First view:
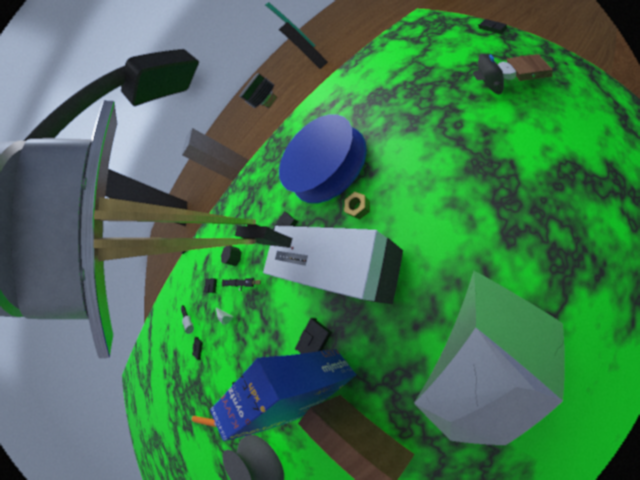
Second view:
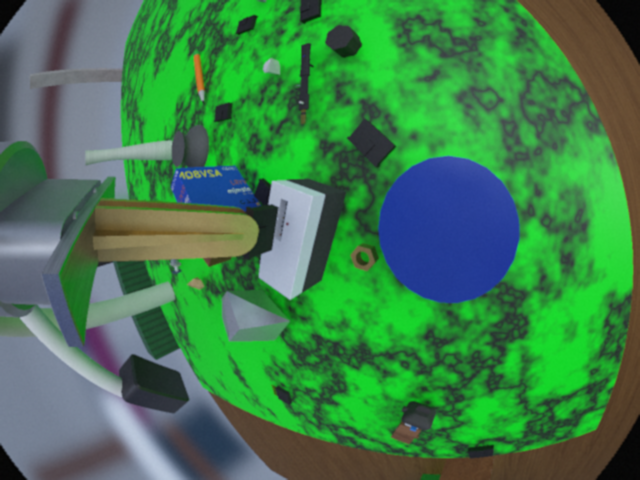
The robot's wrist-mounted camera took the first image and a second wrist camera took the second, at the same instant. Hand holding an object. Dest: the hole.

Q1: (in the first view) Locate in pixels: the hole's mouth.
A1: (290, 257)
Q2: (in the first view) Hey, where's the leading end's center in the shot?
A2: (275, 241)
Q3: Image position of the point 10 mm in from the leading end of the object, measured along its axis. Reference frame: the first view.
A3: (261, 236)
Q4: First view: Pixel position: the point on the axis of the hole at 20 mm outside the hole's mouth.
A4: (264, 249)
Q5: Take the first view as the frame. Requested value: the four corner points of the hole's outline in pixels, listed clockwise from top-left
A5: (276, 250), (308, 255), (305, 265), (274, 259)
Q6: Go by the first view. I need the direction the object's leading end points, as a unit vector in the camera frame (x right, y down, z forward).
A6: [0.63, 0.28, 0.72]
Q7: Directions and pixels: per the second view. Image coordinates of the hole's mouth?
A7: (280, 220)
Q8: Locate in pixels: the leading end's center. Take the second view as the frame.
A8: (272, 227)
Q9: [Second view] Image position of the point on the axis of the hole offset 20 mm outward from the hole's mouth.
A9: (257, 226)
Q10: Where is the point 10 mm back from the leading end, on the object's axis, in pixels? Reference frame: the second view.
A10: (259, 231)
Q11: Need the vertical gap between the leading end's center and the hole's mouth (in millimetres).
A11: 14
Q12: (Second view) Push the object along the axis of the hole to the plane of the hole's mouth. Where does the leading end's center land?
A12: (287, 223)
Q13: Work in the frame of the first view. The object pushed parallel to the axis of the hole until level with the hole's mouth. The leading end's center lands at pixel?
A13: (292, 247)
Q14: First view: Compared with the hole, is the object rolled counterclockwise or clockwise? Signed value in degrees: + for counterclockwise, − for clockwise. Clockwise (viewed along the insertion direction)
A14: 0
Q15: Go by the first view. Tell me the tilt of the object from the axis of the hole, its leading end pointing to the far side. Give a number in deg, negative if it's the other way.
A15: 0
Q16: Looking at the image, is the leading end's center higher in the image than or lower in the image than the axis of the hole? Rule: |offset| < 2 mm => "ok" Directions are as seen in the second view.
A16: lower
